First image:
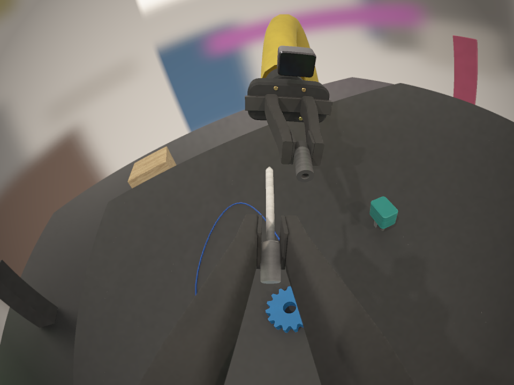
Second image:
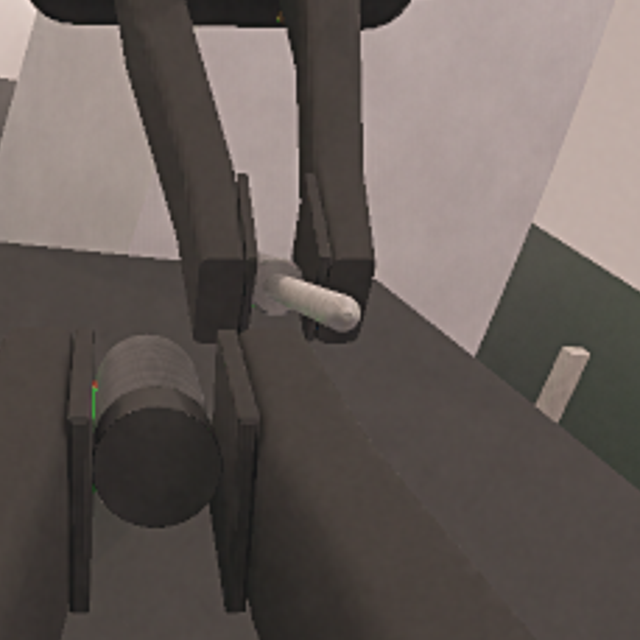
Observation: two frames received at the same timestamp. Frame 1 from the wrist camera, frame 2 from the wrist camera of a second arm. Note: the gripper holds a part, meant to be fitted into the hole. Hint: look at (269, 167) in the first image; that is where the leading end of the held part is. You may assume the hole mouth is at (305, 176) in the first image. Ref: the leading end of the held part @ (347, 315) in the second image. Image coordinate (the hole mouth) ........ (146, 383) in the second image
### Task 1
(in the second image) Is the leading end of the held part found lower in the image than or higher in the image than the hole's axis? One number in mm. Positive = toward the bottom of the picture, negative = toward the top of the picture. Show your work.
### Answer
Tip at (347, 315), hole at (146, 383)
Gap along the axis ≈ 1.1 mm
Pushed straight in, it lands at (349, 317)
Its miss has a component of 64.6 px toward the top of the picture
Scale that way ≈ 7.83 px/mm
Offset = 64.6 / 7.83 = 8.3 mm
Final answer: -8.3
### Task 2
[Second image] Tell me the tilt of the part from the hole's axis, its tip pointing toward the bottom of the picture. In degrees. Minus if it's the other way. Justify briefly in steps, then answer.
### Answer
Tip at (347, 315)
50 mm back along its center line: (278, 287)
If it were straight, that would be at (286, 258)
The difference has a component of 28.7 px toward the bottom of the picture
At about 5.81 px/mm, that's 28.7 / 5.81 = 4.9 mm
Its back end leans asin(4.9 / 50) = 6° that way, so its tip points toward the top of the picture
Final answer: -6
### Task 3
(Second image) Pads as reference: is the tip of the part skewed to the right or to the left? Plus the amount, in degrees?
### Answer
Right, 1 degree
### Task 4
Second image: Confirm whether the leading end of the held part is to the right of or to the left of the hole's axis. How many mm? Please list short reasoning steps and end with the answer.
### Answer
Tip at (347, 315), hole at (146, 383)
Gap along the axis ≈ 1.1 mm
Pushed straight in, it lands at (349, 317)
Its miss has a component of 202.2 px to the right
Scale that way ≈ 7.97 px/mm
Offset = 202.2 / 7.97 = 25.4 mm
Final answer: Right, 25.4 mm
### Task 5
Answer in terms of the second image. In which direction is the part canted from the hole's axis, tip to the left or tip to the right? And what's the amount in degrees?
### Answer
Right, 1 degree
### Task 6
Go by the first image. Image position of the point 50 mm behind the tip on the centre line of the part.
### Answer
(270, 240)
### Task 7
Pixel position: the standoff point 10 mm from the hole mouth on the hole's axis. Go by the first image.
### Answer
(306, 187)
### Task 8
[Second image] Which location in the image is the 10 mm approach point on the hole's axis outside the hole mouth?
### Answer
(144, 364)
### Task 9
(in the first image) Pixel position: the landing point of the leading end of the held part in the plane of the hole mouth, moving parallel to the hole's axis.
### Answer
(269, 166)
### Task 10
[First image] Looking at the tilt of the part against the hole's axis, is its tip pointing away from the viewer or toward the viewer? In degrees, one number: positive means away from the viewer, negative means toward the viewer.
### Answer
-6
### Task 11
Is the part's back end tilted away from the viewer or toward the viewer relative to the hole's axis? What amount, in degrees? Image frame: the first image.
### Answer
Away, 6 degrees
